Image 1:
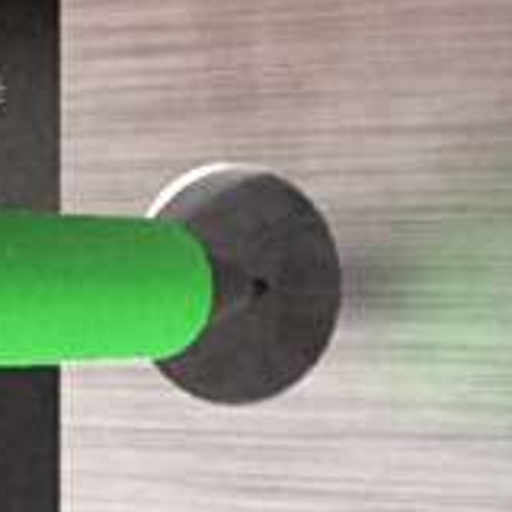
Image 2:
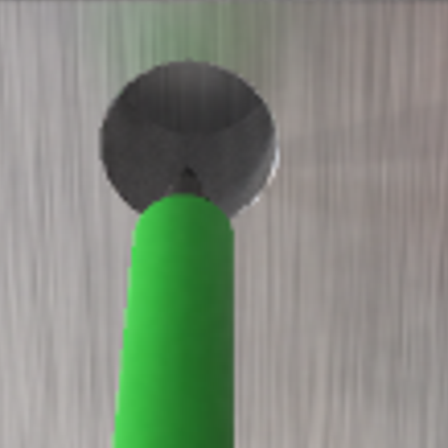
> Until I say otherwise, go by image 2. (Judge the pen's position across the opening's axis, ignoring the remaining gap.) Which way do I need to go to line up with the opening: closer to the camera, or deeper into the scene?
Closer to the camera.
